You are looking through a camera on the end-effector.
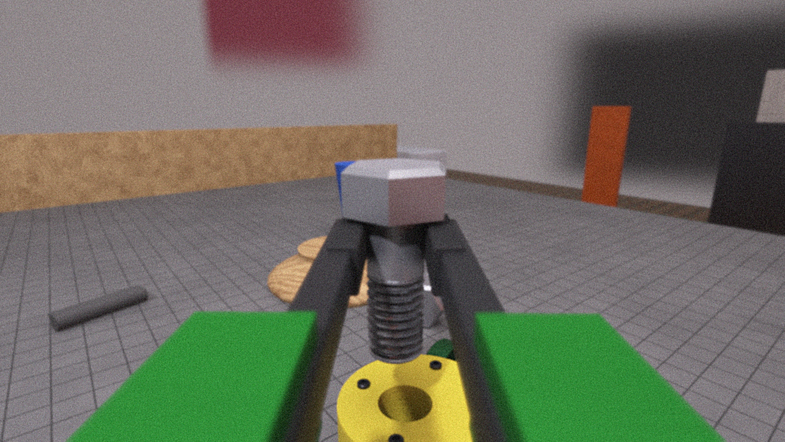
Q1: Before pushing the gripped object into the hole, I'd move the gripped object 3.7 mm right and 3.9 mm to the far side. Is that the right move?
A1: Yes. It's already straight, so go ahead.
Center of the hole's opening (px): [405, 402]
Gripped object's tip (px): [395, 349]
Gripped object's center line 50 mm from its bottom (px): [395, 212]
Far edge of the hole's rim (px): [404, 385]
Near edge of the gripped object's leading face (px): [394, 364]
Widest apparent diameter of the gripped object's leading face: 51 px
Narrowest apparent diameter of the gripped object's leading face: 28 px
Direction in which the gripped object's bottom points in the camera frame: [0.00, 0.97, 0.26]
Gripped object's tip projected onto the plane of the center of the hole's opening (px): [395, 409]
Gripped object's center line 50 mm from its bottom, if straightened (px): [395, 212]
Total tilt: 0.0°
